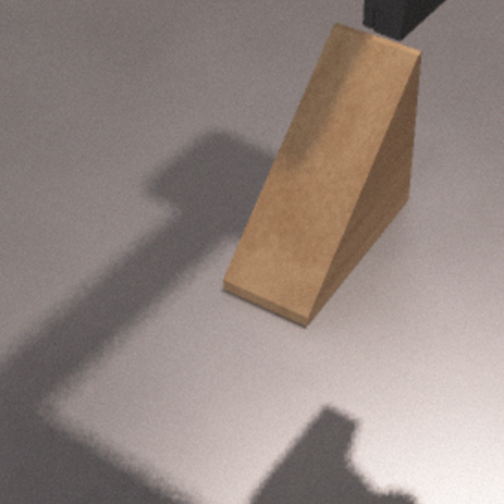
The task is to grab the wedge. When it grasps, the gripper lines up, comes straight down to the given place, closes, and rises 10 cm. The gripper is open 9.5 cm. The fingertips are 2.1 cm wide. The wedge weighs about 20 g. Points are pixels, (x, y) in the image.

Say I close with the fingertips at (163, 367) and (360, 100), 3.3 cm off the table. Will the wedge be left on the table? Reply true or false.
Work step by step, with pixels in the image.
Way in: a finger hits the wedge at (336, 27).
Answer: true
